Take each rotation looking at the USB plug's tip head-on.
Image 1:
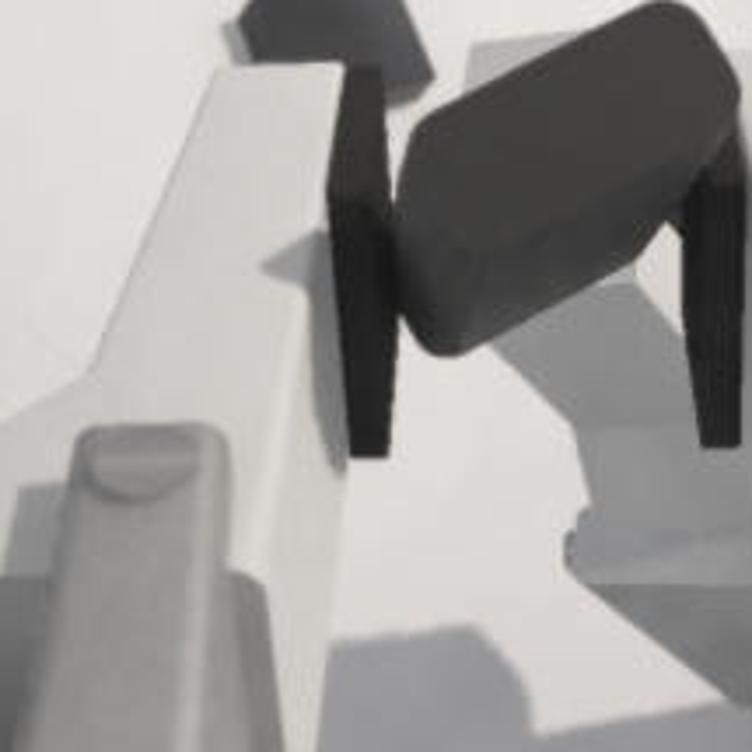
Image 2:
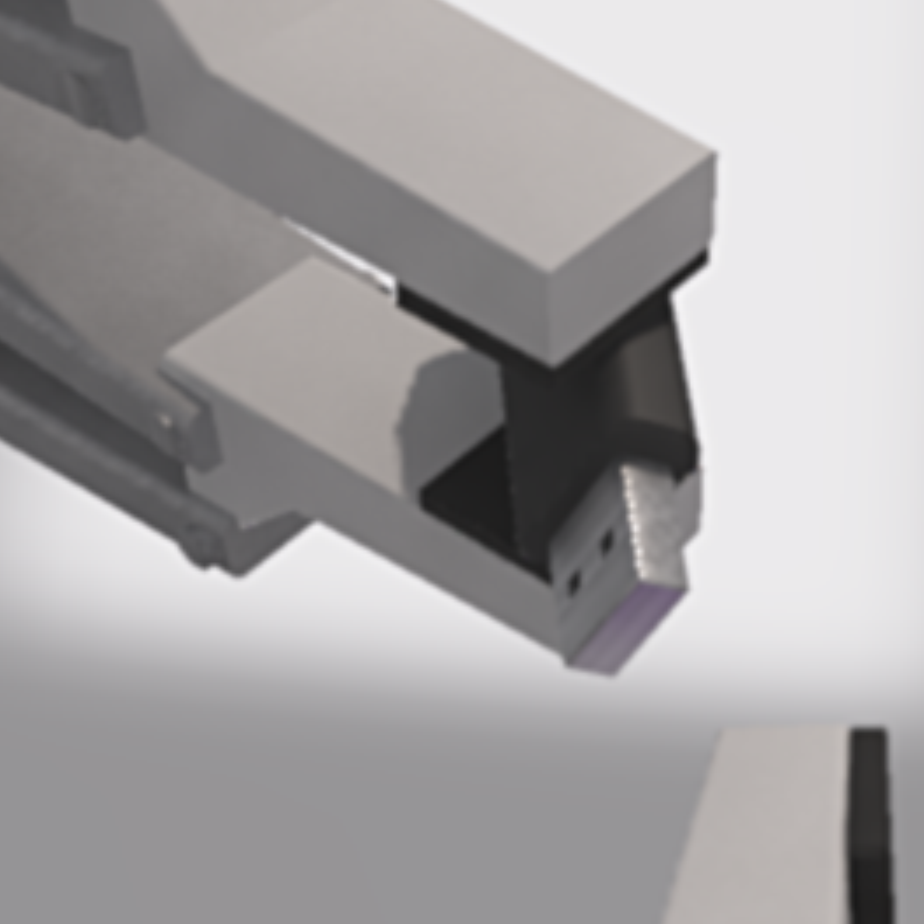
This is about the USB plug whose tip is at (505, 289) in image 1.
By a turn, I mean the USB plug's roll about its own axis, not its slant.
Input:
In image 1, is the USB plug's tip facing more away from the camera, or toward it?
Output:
Away
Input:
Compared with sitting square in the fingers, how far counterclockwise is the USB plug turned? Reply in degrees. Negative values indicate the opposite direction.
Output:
-27.6
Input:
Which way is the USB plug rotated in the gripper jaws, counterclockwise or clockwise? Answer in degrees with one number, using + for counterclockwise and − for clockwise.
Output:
-27.6
